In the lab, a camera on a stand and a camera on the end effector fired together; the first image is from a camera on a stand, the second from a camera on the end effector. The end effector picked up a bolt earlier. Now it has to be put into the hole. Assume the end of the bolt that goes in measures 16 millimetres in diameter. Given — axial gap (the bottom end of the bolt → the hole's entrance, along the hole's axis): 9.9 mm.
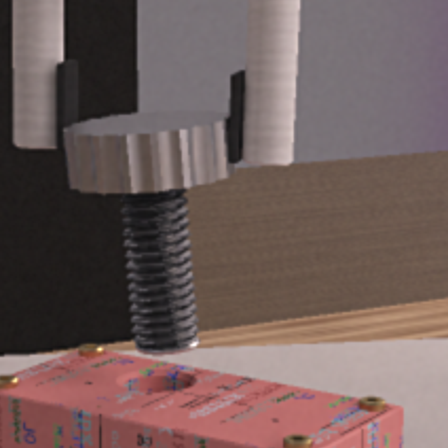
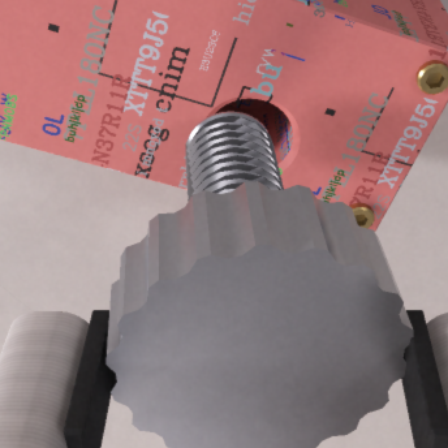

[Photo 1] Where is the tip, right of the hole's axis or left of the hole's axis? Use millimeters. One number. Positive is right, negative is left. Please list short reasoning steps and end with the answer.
Tip at [167, 346], hole at [156, 380]
Gap along the axis ≈ 9.9 mm
Pushed straight in, it lands at [167, 386]
Its miss has a component of 10.6 px right
Scale that way ≈ 4.16 px/mm
Offset = 10.6 / 4.16 = 2.5 mm
=> 2.5
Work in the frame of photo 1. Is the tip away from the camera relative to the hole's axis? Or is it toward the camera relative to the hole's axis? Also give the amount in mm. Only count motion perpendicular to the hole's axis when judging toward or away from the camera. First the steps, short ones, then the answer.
Photo 1: tip at [167, 346], hole at [156, 380]
Photo 2: tip at [228, 148], hole at [249, 140]
Let g be the gap along the axis, d the offset away from photo 1's camera, and s the offset to the right in photo 1
s ≈ 2.6 mm
In photo 1 it looks 7.9 mm out along the axis: 0.96 g + 0.28 d = 7.9
In photo 2 it looks 1.2 mm out along the axis: 0.52 g + 0.83 d + 0.21 s = 1.2
Solving: g = 9.8 mm, d = -5.3 mm
=> 5.3 mm toward
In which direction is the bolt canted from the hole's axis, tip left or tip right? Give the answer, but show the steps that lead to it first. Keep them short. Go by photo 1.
Tip at [167, 346]
50 mm back along its center line: [147, 133]
If it were straight, that would be at [166, 133]
The difference has a component of 18.8 px left
At about 4.4 px/mm, that's 18.8 / 4.4 = 4.3 mm
Its back end leans asin(4.3 / 50) = 5° that way, so its tip points right
=> Right
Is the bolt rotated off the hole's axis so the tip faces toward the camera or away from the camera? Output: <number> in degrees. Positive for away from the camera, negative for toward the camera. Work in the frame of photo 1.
-1
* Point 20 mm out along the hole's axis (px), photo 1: [156, 299]
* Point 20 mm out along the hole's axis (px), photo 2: [251, 201]
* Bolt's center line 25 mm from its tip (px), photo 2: [241, 232]
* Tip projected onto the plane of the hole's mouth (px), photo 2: [229, 120]
